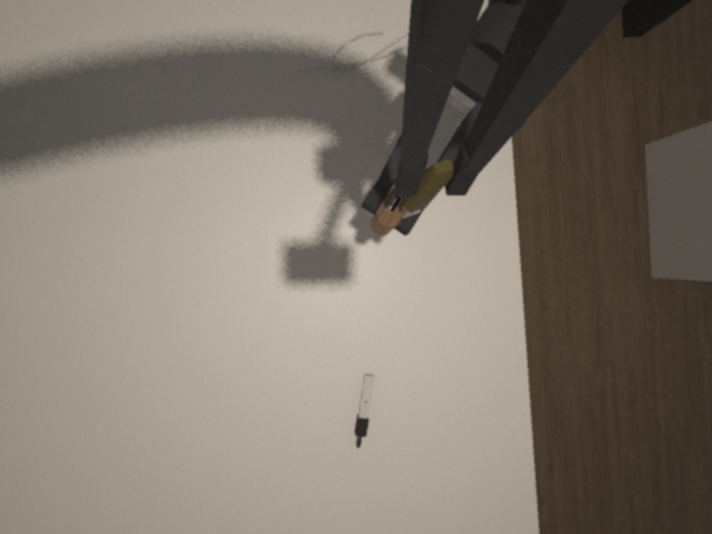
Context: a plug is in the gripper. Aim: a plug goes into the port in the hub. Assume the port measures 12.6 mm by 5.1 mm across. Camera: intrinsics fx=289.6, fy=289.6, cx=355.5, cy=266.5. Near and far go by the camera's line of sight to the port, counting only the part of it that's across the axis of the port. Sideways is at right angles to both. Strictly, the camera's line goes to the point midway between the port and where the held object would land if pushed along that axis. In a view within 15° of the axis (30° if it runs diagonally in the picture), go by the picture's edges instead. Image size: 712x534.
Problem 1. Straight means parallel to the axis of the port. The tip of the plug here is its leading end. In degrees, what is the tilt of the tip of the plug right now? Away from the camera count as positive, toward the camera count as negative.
+5°
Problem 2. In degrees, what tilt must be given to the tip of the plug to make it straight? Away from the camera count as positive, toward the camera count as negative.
-5°
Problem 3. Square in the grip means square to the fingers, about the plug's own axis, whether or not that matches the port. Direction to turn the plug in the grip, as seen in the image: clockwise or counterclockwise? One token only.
clockwise
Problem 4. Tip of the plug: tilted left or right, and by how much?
Right by 4°
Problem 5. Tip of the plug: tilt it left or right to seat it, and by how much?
Left by 4°
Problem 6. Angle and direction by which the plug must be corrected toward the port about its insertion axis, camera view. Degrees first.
35° counterclockwise
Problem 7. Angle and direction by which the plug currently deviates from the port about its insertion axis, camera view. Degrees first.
35° clockwise
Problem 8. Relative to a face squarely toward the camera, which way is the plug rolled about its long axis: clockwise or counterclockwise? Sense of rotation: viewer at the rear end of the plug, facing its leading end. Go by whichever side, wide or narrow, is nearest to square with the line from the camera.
clockwise
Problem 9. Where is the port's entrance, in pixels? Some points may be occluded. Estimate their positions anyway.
(394, 203)
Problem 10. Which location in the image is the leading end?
(409, 212)
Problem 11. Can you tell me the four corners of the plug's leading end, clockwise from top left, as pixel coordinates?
(400, 212), (416, 206), (419, 212), (403, 218)
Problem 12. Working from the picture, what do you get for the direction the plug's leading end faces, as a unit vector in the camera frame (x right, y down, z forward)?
[-0.13, 0.23, 0.96]
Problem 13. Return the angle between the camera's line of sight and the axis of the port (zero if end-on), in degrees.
34
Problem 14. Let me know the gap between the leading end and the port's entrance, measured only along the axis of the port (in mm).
1
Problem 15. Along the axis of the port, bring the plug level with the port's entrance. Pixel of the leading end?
(408, 213)
